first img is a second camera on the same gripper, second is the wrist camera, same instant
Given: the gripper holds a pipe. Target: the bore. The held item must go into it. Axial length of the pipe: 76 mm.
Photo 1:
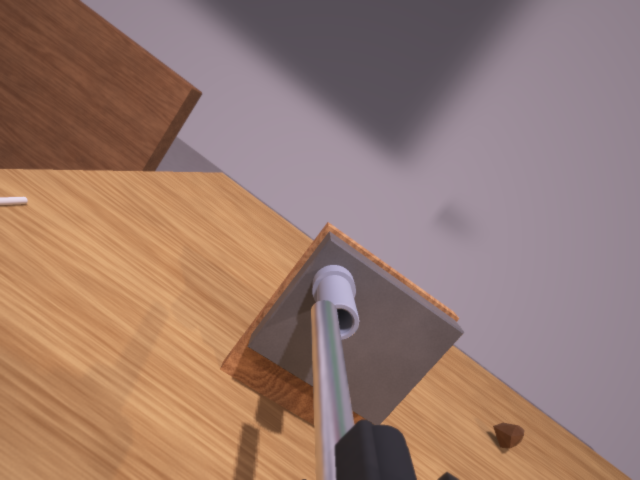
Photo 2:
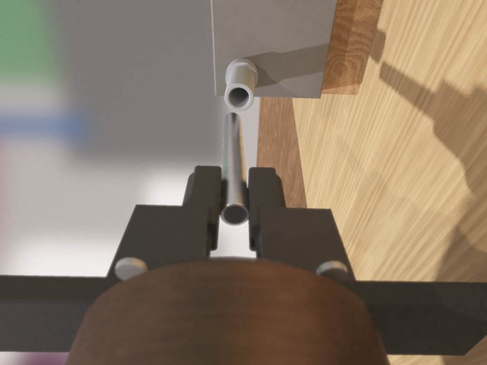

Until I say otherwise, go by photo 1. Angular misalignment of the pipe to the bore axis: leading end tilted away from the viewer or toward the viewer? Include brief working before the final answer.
If it were straight, the pipe would be seen about 26° from end-on
It's seen about 33° from end-on
Its back end leans 33 - 26 = 7° away from the viewer, so its leading end points toward the viewer
=> toward

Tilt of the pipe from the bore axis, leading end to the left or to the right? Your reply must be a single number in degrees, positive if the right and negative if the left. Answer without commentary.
0

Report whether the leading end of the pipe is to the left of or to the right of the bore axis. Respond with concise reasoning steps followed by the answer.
Leading end at [323, 311], bore at [338, 322]
Gap along the axis ≈ 7.4 mm
Pushed straight in, it lands at [323, 302]
Its miss has a component of 13.2 px to the left
Scale that way ≈ 2.75 px/mm
Offset = 13.2 / 2.75 = 4.8 mm
=> left

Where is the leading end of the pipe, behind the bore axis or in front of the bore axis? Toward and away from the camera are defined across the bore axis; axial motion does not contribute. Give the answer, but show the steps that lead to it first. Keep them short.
Photo 1: leading end at [323, 311], bore at [338, 322]
Photo 2: leading end at [232, 120], bore at [239, 97]
Let g be the gap along the axis, d the offset away from photo 1's camera, and s the offset to the right in photo 1
s ≈ -4.8 mm
In photo 1 it looks -4.3 mm out along the axis: 0.47 g + 0.88 d + 0.03 s = -4.3
In photo 2 it looks 11.7 mm out along the axis: 0.38 g - 0.7 d - 0.61 s = 11.7
Solving: g = 7.3 mm, d = -8.6 mm
=> in front
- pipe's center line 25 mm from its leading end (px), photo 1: [328, 360]
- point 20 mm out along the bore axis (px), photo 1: [343, 352]
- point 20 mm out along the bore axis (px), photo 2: [237, 114]
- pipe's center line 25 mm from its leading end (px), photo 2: [232, 141]
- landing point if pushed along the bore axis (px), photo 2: [233, 114]

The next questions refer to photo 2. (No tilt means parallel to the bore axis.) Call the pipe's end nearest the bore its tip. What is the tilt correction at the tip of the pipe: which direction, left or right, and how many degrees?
Right, 4°

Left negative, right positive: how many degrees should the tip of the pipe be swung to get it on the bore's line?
4°

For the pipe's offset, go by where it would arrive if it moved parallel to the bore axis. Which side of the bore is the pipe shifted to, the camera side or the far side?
The far side, 9.7 mm.

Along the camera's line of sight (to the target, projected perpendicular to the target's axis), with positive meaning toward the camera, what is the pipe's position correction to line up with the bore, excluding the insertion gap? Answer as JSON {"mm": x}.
{"mm": 9.7}

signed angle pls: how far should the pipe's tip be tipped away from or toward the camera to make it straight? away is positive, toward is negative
-5°
